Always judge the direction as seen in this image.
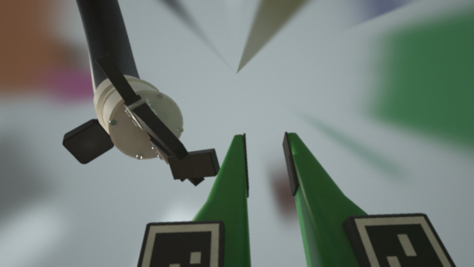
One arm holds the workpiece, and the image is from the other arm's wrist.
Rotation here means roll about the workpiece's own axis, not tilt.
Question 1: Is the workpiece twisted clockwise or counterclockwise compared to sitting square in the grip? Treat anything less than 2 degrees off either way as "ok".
Clockwise
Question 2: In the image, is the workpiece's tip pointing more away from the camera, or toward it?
Toward
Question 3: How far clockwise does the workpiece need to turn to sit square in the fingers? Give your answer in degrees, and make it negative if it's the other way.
-22
